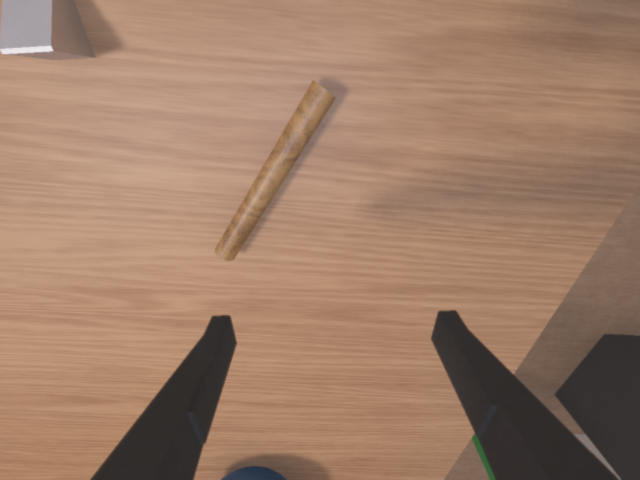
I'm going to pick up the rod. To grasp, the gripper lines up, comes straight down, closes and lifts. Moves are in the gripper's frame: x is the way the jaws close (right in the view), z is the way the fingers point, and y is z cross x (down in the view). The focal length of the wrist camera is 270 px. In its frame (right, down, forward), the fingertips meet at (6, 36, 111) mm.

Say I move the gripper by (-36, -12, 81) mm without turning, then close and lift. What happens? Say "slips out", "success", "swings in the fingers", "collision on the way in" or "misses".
misses

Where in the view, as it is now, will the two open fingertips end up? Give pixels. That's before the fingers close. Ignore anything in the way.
(208, 221) and (334, 219)

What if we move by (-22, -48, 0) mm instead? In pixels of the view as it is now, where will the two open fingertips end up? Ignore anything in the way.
(140, 225) and (392, 220)
